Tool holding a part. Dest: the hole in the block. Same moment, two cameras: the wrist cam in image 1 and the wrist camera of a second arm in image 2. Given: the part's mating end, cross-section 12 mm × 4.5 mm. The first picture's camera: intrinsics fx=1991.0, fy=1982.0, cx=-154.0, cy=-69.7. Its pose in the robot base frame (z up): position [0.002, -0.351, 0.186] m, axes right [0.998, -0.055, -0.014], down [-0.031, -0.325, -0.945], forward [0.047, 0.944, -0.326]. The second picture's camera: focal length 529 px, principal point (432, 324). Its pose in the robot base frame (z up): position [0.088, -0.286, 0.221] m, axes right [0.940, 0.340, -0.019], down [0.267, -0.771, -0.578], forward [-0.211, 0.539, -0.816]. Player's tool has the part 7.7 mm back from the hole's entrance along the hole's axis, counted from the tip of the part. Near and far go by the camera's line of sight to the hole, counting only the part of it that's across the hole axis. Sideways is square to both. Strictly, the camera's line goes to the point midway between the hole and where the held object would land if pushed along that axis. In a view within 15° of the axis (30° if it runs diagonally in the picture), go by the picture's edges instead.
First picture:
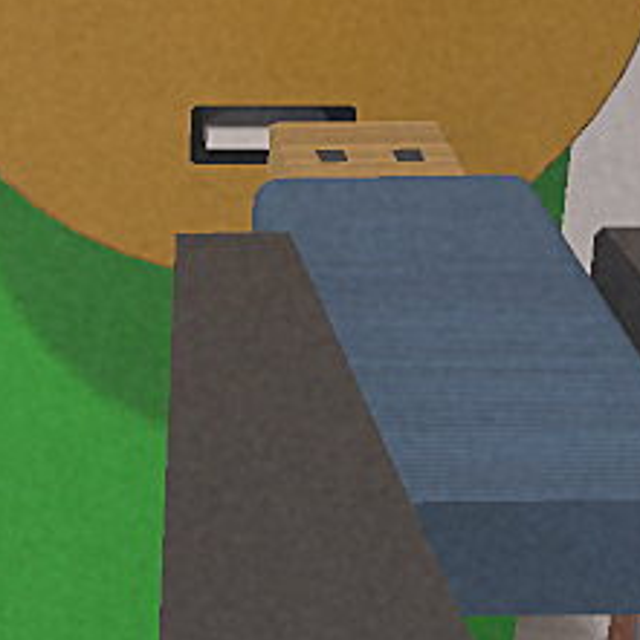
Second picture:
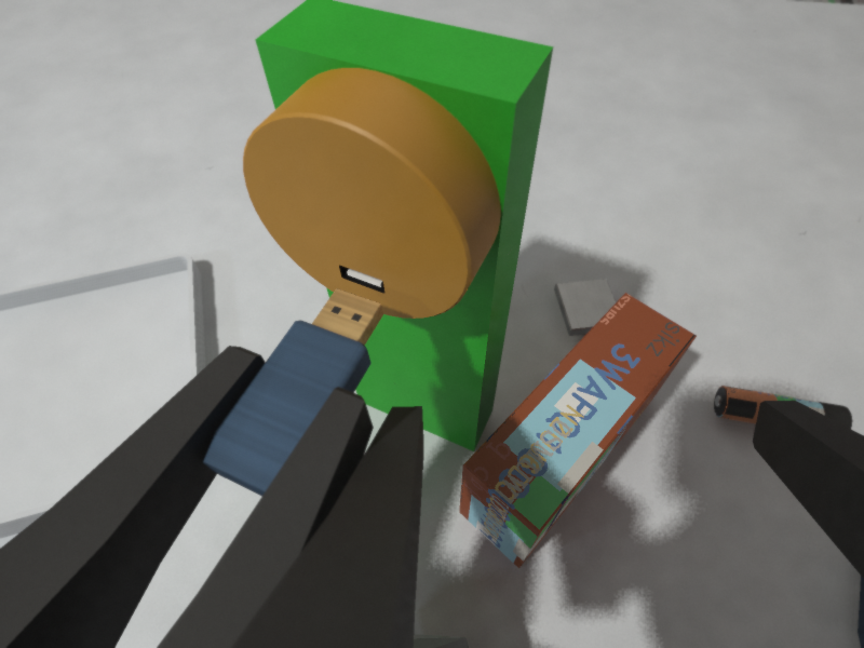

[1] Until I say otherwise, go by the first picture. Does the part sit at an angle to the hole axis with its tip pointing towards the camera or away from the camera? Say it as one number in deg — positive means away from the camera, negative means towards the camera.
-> -1.5
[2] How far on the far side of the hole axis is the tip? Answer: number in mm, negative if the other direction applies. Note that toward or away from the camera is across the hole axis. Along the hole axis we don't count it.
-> -0.6
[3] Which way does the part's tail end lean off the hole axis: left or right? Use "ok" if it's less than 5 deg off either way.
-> ok
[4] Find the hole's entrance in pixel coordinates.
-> (272, 135)
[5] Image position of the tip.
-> (351, 148)
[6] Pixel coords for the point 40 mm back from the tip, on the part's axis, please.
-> (507, 478)
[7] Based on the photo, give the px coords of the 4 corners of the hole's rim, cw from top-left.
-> (191, 104), (357, 105), (352, 165), (189, 164)
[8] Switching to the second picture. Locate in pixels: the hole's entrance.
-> (361, 279)
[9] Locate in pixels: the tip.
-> (360, 301)
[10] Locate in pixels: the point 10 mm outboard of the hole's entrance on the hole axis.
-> (340, 308)
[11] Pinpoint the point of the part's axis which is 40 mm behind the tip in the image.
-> (261, 451)
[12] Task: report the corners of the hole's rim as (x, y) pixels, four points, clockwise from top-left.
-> (338, 264), (383, 280), (385, 293), (341, 277)
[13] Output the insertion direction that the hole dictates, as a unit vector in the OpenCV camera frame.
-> [0.43, -0.74, 0.52]
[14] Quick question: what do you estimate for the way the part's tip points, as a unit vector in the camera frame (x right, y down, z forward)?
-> [0.41, -0.76, 0.50]
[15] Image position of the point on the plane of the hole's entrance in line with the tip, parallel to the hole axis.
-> (376, 278)
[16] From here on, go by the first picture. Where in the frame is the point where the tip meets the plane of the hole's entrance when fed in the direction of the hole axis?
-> (331, 105)
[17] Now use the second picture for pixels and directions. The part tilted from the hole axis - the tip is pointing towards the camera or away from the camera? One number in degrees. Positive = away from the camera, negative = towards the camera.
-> -0.6
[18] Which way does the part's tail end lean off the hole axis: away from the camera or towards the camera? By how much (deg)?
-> away, 0.6 deg
